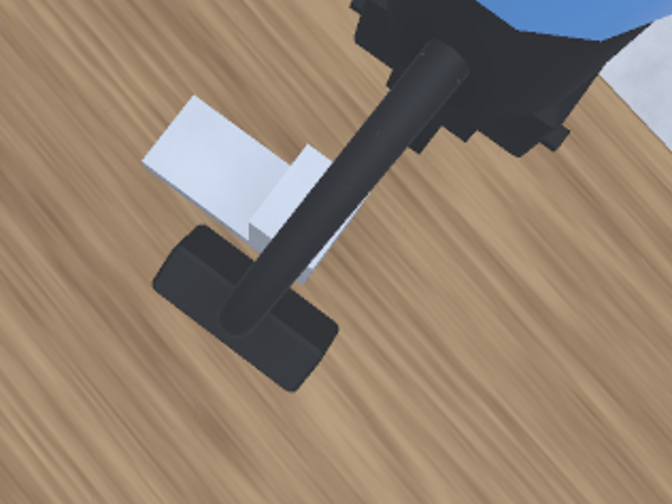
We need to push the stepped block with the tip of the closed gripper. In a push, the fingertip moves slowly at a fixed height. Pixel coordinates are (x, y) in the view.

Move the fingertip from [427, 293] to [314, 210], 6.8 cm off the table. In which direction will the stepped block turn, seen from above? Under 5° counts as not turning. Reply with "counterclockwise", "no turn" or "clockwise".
no turn
